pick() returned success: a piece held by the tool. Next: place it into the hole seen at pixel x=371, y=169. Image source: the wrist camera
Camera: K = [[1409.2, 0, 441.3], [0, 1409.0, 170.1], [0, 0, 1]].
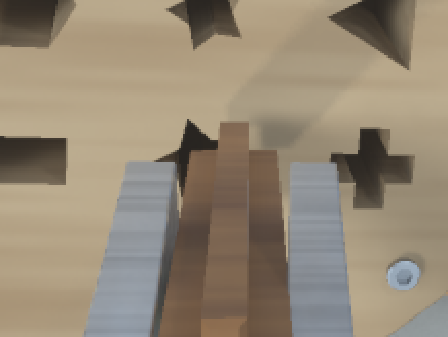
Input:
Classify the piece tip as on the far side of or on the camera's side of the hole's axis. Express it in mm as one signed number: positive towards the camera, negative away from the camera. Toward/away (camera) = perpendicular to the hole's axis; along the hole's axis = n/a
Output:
10
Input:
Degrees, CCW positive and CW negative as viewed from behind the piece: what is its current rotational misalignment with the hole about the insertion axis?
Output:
3°
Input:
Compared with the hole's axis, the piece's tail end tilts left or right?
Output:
Left
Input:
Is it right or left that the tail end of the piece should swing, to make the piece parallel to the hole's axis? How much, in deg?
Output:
2 degrees right
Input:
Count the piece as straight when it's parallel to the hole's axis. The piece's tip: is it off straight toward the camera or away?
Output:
Away, by 8°.
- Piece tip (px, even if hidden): (234, 162)
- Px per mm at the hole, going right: 6.9
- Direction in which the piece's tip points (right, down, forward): [-0.13, -0.24, 0.96]
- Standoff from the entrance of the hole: 6 mm
